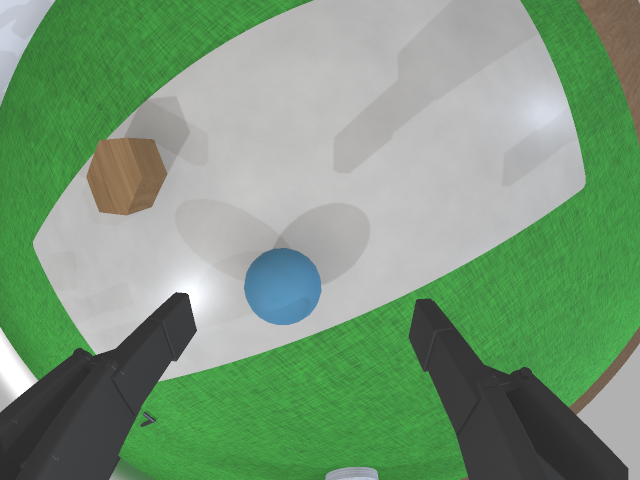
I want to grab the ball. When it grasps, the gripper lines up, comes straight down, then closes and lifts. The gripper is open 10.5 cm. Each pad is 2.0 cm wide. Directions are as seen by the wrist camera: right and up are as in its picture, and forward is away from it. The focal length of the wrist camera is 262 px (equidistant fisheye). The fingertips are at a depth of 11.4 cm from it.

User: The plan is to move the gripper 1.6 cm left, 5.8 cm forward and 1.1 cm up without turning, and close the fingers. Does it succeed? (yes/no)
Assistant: yes
